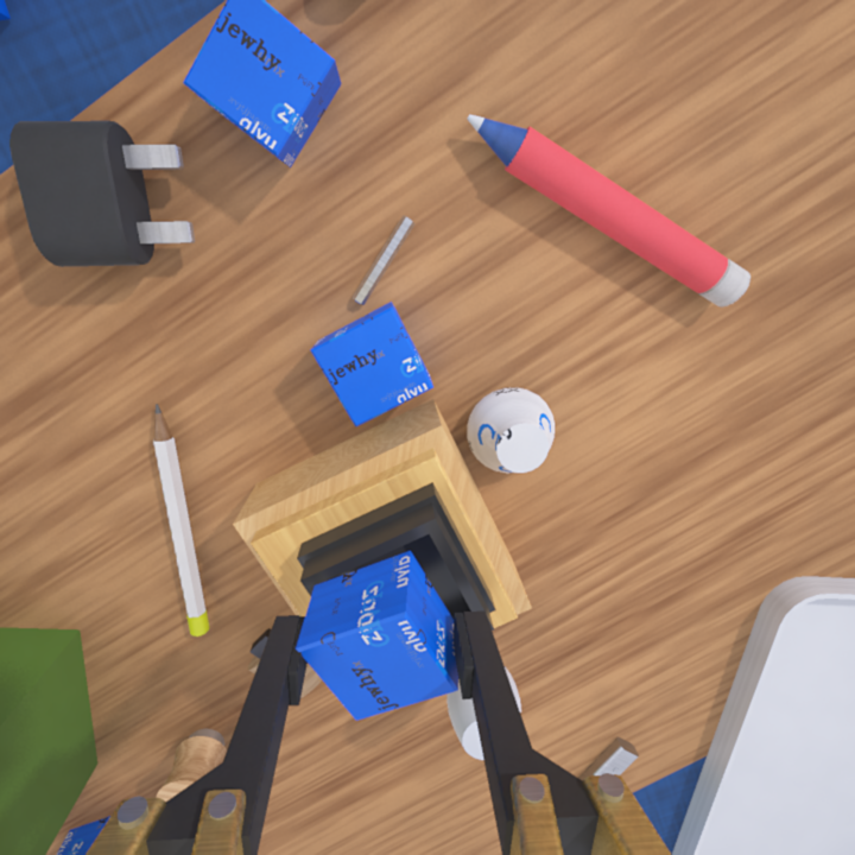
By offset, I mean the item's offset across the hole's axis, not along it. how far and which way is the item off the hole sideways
4.1 mm left
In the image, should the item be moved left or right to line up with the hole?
Right
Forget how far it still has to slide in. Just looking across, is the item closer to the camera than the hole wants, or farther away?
closer
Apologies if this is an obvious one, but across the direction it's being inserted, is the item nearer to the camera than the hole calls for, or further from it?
nearer
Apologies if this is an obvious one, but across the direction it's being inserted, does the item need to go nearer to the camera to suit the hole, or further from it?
further
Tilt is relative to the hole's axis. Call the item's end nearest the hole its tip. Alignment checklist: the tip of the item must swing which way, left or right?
left
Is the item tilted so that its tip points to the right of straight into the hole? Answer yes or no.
yes
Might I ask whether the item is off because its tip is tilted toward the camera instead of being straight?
Yes
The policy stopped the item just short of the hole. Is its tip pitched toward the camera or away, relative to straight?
Its tip is pitched toward the camera.
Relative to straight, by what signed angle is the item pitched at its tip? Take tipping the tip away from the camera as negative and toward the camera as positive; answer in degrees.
+8.6°
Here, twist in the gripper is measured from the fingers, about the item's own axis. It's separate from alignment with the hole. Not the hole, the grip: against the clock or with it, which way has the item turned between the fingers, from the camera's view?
against
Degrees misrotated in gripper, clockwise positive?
-28.2°
